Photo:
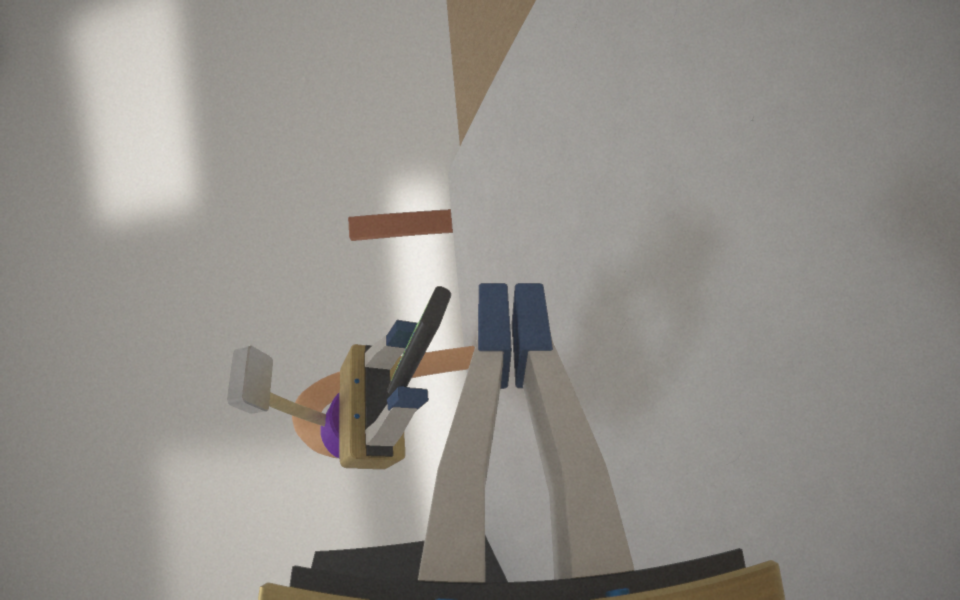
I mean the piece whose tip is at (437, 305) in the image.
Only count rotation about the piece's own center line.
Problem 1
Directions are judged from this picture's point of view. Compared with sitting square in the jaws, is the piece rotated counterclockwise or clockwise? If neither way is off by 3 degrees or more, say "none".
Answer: clockwise
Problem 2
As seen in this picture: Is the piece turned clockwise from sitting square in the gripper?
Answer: yes
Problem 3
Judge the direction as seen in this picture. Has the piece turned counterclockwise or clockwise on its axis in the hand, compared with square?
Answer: clockwise
